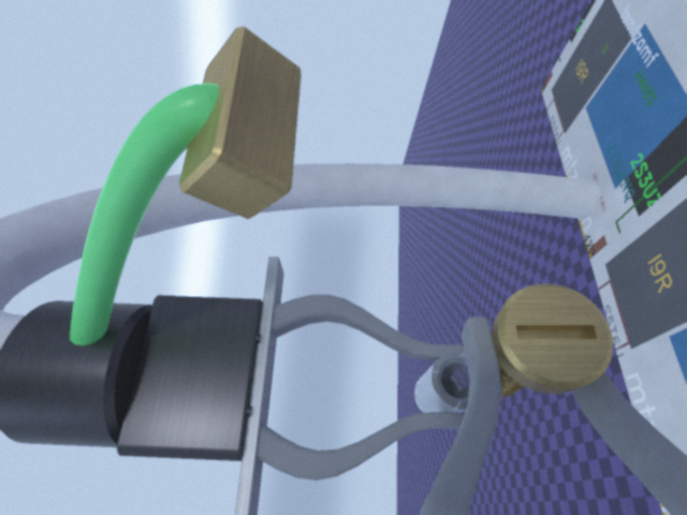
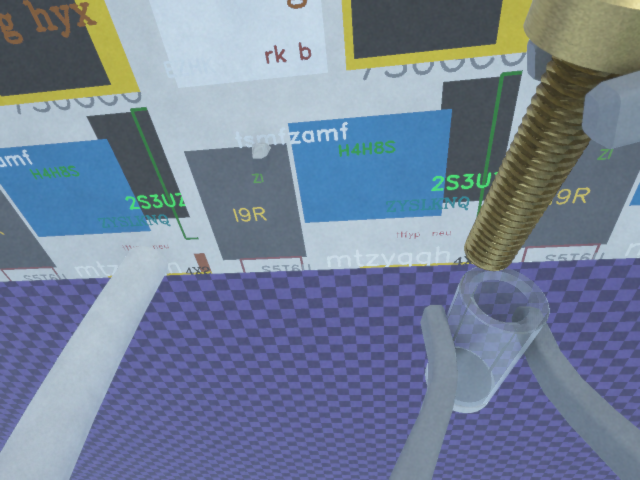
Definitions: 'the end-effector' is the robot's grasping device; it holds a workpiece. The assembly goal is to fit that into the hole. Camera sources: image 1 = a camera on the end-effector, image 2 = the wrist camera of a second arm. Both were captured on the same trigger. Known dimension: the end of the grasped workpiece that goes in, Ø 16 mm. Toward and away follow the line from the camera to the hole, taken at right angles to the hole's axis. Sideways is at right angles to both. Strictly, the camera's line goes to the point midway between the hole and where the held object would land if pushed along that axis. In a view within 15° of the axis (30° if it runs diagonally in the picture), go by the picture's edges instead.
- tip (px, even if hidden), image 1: x=498, y=380
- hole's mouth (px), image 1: x=459, y=379
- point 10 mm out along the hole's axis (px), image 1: x=465, y=375
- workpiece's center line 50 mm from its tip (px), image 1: x=527, y=355
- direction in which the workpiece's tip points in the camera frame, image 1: [0.14, 0.43, 0.89]
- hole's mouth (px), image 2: x=503, y=296
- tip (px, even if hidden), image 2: x=487, y=253
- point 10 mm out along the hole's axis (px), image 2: x=515, y=274
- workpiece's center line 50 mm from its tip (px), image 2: x=558, y=123
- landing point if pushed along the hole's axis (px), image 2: x=486, y=255
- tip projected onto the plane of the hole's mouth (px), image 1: x=497, y=380
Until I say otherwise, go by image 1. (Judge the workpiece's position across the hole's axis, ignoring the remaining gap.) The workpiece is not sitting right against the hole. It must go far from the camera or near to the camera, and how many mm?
Near to the camera, by 15.1 mm.
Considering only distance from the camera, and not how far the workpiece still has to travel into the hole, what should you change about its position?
Move it closer to the camera
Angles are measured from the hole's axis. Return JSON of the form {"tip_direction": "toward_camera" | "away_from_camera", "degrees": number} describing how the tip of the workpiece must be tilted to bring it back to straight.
{"tip_direction": "toward_camera", "degrees": 6}
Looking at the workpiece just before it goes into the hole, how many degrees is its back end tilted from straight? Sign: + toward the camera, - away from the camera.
+6°
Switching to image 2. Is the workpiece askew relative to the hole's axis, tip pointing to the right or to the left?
left
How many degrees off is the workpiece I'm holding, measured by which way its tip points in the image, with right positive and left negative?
-4°
